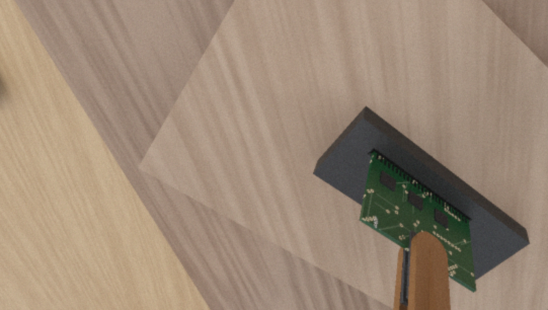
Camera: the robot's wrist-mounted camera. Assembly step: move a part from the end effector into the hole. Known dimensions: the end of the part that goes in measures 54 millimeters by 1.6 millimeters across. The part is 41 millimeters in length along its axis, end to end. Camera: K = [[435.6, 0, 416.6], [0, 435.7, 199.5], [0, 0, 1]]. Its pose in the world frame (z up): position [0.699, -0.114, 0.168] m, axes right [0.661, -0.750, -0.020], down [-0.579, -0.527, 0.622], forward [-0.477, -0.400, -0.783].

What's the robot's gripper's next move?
It's lined up and straight, so slide it straight in.
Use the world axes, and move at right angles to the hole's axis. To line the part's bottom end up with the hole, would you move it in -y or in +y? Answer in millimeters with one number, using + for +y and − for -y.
0
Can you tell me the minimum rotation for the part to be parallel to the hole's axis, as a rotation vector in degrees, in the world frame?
[0, 0, 0]
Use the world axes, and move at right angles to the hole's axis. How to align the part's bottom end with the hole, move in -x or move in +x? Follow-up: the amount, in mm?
0 mm
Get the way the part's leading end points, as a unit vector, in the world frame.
[0.00, 0.00, -1.00]
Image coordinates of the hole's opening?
(422, 188)
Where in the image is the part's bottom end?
(422, 188)
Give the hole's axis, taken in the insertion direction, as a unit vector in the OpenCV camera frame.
[0.02, -0.62, 0.78]
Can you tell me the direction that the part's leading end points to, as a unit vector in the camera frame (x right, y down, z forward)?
[0.02, -0.62, 0.78]
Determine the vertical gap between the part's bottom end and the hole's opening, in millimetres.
0 mm
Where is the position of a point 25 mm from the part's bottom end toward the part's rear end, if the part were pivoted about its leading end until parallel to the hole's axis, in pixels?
(422, 228)
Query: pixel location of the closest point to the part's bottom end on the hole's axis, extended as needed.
(422, 188)
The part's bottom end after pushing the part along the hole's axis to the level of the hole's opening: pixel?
(422, 188)
